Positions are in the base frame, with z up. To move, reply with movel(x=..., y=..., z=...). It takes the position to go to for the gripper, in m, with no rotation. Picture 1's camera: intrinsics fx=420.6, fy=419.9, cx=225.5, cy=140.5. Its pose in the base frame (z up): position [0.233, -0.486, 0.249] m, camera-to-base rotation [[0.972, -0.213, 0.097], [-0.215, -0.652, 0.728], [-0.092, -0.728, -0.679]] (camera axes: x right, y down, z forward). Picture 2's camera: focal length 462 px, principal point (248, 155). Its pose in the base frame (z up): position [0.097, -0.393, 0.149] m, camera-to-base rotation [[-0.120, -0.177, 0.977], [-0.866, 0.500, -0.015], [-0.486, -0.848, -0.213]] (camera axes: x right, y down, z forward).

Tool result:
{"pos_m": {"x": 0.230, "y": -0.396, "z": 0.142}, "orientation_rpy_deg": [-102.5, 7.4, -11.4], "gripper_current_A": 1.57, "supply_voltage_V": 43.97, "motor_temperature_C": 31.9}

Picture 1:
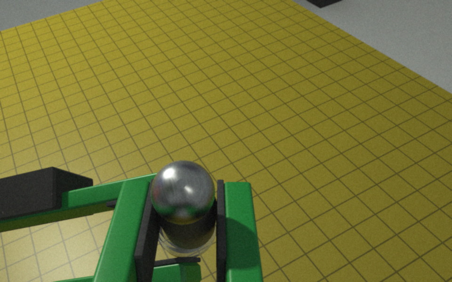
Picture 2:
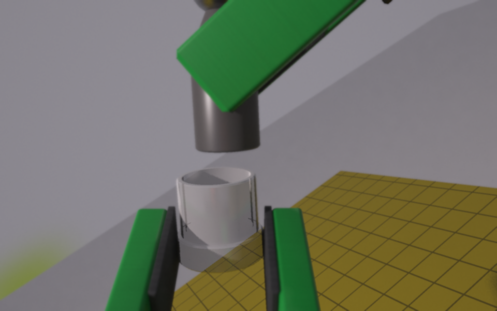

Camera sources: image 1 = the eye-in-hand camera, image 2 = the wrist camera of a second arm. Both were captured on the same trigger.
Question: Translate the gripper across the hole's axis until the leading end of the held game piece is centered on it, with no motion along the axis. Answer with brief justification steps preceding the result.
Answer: Now at {"x": 0.230, "y": -0.396, "z": 0.142}
Move by {"x": -0.003, "y": 0.004, "z": 0.002}
x: 0.230 - 0.003 = 0.227
y: -0.396 + 0.004 = -0.392
z: 0.142 + 0.002 = 0.144
=> movel(x=0.227, y=-0.392, z=0.144)
